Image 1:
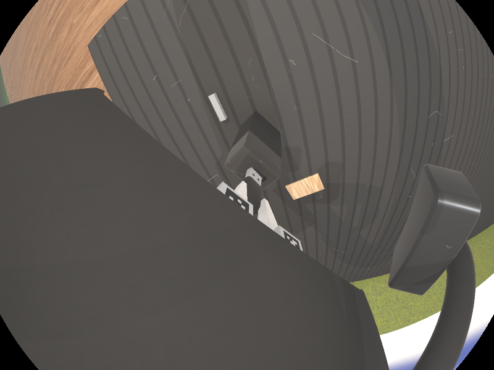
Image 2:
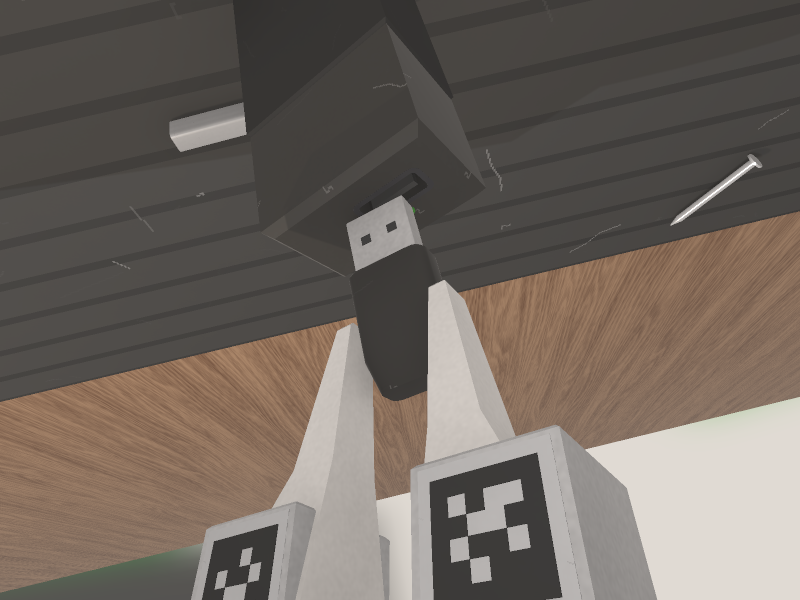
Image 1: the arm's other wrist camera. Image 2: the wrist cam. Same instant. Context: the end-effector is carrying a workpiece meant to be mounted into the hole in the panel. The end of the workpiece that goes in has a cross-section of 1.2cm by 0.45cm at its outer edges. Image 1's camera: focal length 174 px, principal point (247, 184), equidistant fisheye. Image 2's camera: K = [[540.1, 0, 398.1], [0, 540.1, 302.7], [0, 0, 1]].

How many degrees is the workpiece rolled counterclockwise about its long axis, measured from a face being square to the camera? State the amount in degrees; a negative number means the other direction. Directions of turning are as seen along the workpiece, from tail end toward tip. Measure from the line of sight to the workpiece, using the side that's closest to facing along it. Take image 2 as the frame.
21
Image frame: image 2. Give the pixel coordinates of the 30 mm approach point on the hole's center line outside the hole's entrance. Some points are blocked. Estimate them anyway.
(432, 341)
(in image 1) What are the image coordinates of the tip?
(254, 173)
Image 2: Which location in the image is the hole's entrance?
(393, 197)
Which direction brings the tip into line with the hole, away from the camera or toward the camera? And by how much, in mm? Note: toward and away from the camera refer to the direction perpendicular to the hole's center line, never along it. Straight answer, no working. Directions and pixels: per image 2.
toward, 2 mm
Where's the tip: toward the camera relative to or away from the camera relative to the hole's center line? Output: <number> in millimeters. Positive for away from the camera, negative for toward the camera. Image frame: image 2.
2
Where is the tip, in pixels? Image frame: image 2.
(378, 215)
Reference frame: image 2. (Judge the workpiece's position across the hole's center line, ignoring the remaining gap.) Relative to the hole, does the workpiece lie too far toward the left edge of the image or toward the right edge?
It lies too far toward the left edge.
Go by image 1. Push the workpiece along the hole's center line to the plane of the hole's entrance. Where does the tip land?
(254, 172)
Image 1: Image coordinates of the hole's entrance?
(259, 175)
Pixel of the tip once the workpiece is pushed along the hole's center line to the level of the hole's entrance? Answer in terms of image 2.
(377, 210)
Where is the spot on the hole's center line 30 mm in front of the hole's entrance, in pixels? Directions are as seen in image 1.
(254, 205)
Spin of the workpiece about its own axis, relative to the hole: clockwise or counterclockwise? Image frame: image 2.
clockwise
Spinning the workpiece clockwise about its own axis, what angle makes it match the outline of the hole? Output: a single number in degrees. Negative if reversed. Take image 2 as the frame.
-8
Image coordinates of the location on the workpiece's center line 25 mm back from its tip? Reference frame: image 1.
(249, 197)
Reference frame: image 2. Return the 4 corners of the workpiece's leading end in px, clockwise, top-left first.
(345, 223), (401, 193), (412, 206), (357, 234)
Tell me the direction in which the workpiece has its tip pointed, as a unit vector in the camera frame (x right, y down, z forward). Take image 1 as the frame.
[0.15, -0.65, 0.74]
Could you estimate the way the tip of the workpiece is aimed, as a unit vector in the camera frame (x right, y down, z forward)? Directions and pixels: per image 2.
[-0.21, -0.85, 0.49]
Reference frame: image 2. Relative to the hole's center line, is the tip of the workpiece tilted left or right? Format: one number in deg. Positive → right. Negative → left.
0
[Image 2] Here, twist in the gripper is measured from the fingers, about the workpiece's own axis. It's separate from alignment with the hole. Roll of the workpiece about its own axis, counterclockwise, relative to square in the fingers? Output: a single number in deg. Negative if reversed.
-8
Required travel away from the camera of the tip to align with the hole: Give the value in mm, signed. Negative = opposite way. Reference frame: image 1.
2
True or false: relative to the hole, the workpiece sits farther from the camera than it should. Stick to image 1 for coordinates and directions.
False
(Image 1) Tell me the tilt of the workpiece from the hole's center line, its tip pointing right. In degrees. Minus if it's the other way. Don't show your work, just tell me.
0
